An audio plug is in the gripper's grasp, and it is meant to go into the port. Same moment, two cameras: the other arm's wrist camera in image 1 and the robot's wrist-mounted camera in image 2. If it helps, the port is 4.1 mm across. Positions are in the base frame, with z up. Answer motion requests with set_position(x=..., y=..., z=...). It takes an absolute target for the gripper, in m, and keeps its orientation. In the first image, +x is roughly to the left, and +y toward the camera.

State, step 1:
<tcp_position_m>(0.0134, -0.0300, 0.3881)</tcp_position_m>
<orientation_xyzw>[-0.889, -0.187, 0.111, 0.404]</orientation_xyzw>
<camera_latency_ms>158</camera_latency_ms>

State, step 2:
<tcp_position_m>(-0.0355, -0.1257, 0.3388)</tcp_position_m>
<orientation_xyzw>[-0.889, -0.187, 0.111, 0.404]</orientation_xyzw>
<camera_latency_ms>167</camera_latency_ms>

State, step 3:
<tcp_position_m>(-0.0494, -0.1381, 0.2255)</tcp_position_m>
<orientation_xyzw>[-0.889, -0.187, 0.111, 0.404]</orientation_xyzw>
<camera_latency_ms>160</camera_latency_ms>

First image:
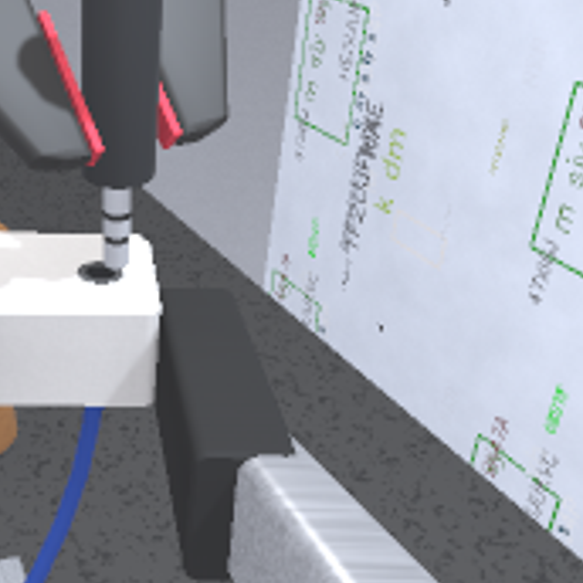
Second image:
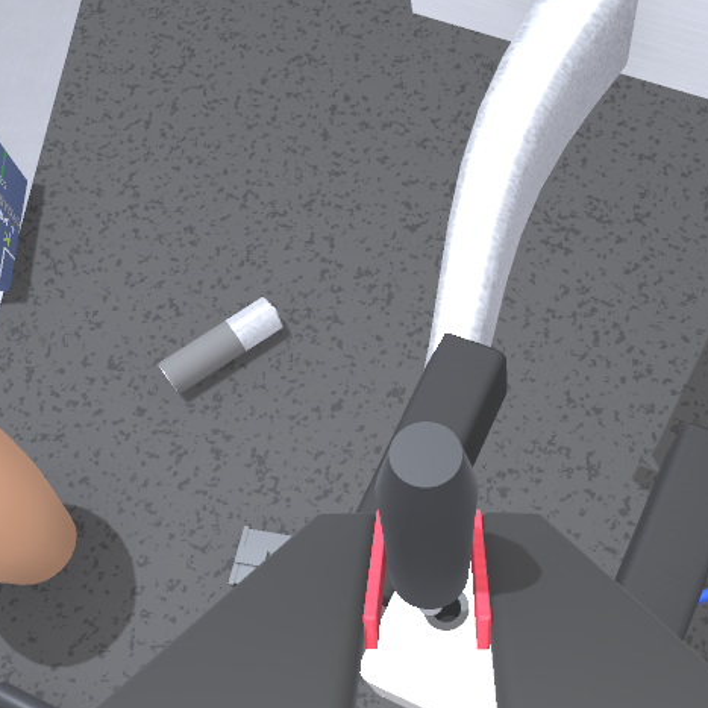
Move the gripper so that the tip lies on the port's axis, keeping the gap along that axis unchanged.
set_position(x=-0.0474, y=-0.1375, z=0.2255)
